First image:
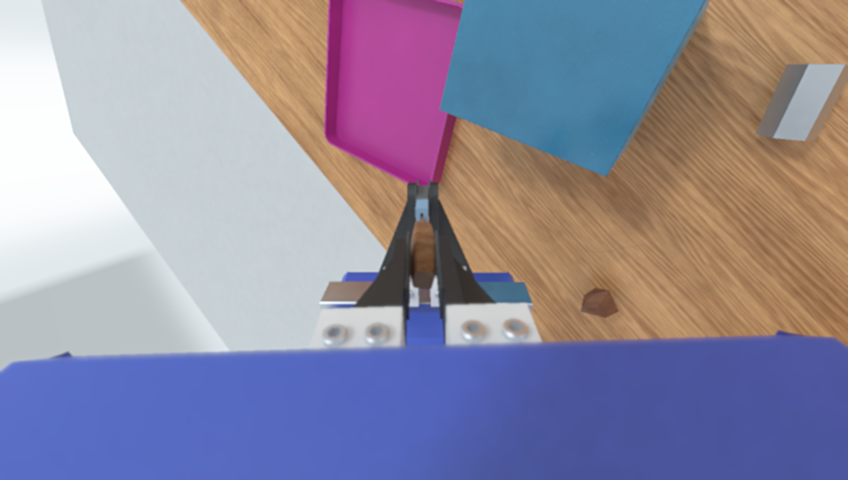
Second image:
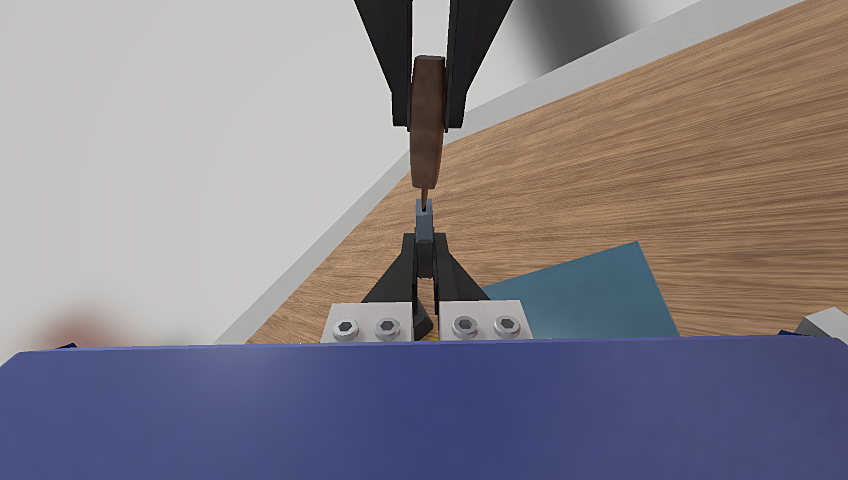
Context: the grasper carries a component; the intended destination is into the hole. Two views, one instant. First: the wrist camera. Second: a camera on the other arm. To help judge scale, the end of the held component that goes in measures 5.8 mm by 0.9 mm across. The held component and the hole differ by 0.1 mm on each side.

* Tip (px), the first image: [421, 220]
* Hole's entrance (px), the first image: [421, 219]
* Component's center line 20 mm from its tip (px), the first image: [422, 247]
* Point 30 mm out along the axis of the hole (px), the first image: [418, 264]
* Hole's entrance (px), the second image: [424, 206]
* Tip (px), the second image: [424, 206]
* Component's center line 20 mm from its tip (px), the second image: [426, 137]
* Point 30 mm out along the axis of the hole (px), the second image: [422, 95]
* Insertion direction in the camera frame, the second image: [0.02, 0.82, 0.57]
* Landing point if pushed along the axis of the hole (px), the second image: [424, 206]
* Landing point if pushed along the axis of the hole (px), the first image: [421, 219]
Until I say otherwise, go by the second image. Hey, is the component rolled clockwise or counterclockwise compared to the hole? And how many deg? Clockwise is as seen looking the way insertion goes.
13.1° clockwise
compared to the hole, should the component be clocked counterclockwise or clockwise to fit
counterclockwise
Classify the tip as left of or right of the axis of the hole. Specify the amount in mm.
0.0 mm
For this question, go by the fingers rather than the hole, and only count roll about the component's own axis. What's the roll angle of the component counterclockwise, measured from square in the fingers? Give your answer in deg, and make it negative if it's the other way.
-13.1
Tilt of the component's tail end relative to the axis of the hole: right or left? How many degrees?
3.0° right
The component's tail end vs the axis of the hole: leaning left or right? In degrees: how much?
3.0° right
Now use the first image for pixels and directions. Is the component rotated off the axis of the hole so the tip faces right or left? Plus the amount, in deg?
3.0° left
